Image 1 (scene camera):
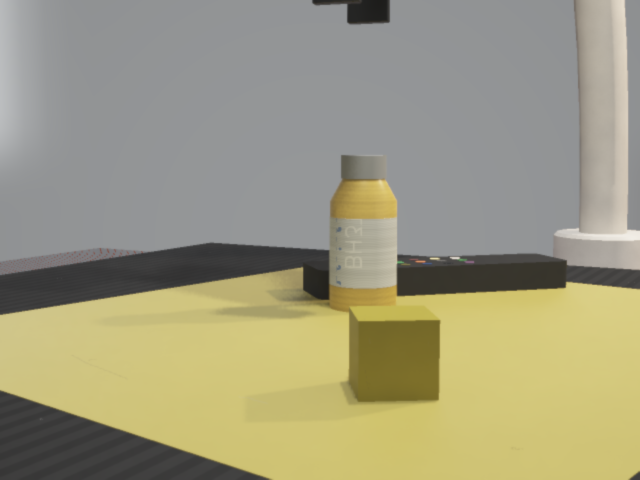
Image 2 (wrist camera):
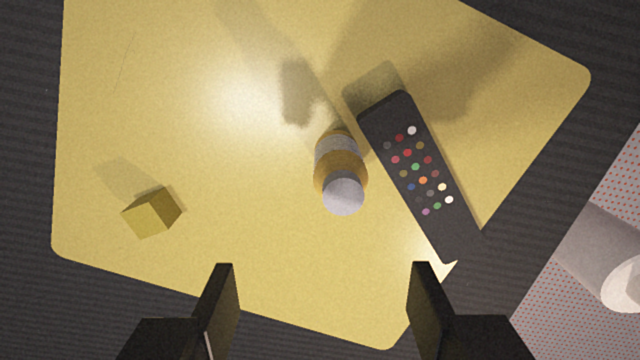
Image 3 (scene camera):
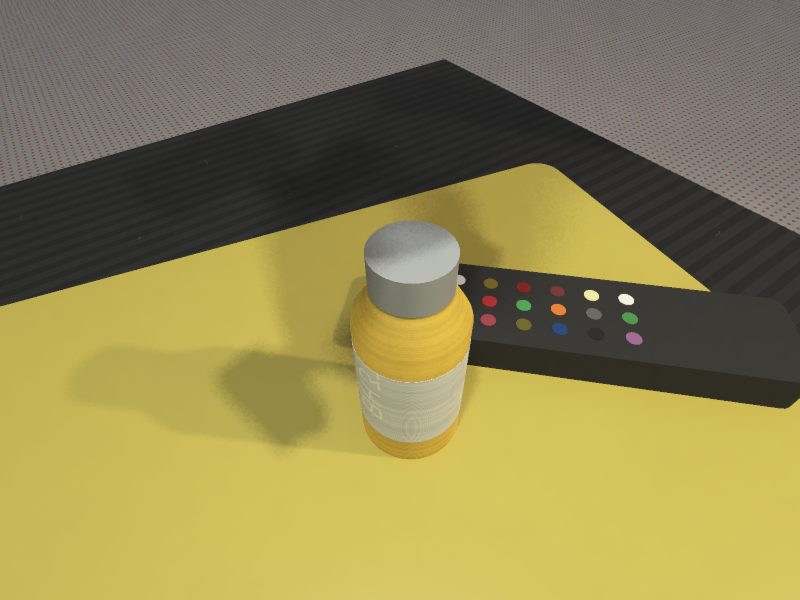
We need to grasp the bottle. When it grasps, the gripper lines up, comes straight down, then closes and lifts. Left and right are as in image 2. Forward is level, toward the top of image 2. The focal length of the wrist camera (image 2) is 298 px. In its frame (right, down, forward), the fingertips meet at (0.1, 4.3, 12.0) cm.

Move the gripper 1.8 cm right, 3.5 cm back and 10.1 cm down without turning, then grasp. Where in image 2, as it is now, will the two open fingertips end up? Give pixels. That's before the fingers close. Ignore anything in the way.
(299, 224) and (390, 223)

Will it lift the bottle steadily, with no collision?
No

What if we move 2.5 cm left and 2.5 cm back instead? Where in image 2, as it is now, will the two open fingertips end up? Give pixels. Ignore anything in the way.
(187, 331) and (344, 329)

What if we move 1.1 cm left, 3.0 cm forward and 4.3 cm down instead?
(230, 176) and (369, 174)
